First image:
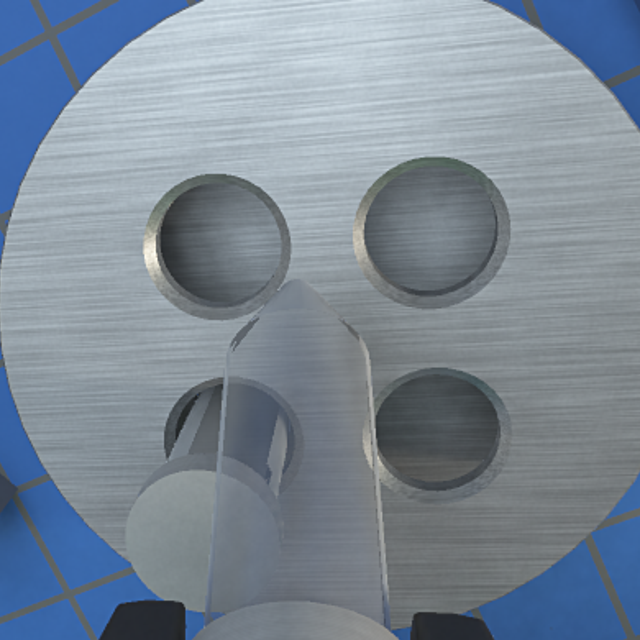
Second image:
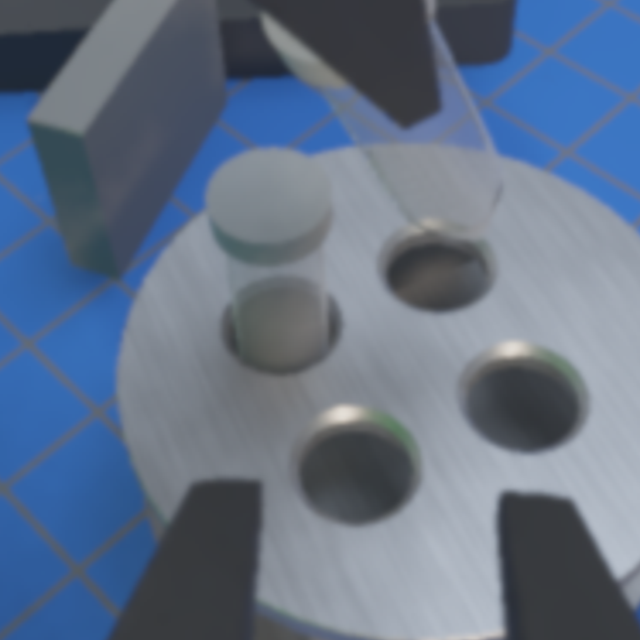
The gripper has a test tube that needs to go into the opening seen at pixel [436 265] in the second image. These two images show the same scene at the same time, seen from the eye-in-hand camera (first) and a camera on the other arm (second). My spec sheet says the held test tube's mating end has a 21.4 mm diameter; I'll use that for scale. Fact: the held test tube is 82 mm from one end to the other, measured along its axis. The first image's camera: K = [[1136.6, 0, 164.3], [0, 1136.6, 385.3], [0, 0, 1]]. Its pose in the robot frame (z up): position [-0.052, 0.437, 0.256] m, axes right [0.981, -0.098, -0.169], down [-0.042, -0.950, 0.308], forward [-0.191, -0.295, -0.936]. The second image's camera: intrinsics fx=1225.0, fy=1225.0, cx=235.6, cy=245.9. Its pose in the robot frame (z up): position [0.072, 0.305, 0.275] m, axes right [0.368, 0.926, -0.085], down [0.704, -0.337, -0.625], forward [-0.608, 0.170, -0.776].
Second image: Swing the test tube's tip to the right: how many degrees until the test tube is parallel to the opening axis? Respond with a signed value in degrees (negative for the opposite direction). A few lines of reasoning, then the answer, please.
Tip at [474, 229]
30 mm back along its center line: [434, 157]
If it were straight, that would be at [485, 127]
The difference has a component of 48.2 px to the left
At about 5.42 px/mm, that's 48.2 / 5.42 = 8.9 mm
Its tail end leans asin(8.9 / 30) = 17° that way, so its tip points to the right
Answer: -17

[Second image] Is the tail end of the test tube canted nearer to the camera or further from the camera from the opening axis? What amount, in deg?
Nearer, 13 deg

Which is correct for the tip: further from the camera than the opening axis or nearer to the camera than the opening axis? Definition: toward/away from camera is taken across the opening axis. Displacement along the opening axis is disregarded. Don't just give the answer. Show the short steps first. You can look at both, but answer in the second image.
The second image: tip at [474, 229], opening at [436, 265]
The first image: tip at [297, 292], opening at [216, 248]
Let g be the gap along the axis, d the offset away from the second image's camera, and s the offset to the right in the second image
s ≈ 7.5 mm
In the second image it looks 8.0 mm out along the axis: 0.61 g + 0.79 d - 0.02 s = 8.0
In the first image it looks 14.8 mm across the axis (right is positive): -1.0 d - 0.1 s = 14.8
Solving: g = 33.5 mm, d = -15.6 mm
Answer: Nearer
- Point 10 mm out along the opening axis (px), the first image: [209, 259]
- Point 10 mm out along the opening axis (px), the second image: [438, 238]
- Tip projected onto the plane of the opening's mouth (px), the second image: [464, 322]
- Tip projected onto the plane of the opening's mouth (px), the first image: [307, 252]
